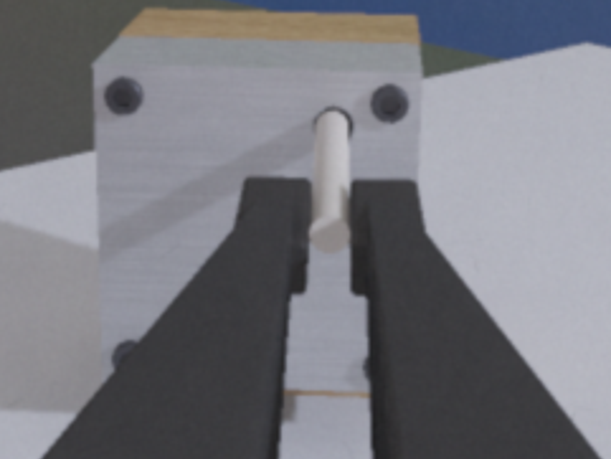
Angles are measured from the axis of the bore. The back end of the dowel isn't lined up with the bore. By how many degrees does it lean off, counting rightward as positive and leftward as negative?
+2°
